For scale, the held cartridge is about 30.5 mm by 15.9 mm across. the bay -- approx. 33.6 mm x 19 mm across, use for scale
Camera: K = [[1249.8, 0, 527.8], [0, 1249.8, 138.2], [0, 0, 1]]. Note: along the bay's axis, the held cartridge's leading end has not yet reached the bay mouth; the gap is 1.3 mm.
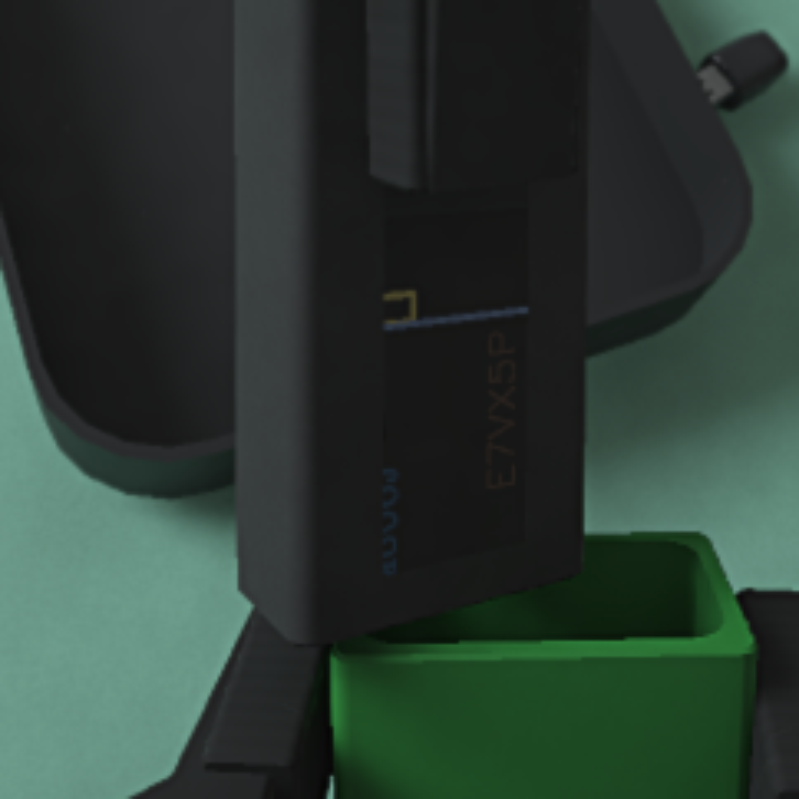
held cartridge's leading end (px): (414, 581)
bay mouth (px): (538, 587)
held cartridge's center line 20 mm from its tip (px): (415, 373)
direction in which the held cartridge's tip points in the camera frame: [-0.01, 1.00, 0.06]
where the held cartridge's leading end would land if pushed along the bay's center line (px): (414, 593)

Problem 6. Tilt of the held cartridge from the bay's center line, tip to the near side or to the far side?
near side

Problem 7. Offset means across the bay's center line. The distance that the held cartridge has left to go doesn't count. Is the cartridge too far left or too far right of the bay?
left

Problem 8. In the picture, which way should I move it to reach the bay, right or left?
right

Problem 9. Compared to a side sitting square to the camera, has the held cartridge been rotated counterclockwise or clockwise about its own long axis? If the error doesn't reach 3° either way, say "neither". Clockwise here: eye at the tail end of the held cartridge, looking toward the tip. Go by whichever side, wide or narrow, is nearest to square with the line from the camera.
counterclockwise

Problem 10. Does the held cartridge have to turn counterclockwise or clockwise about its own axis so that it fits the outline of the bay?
clockwise

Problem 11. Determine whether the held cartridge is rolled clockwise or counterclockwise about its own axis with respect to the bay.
counterclockwise

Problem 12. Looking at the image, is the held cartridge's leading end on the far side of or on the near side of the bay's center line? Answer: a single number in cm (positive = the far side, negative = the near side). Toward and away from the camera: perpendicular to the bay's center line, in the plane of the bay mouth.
-0.12
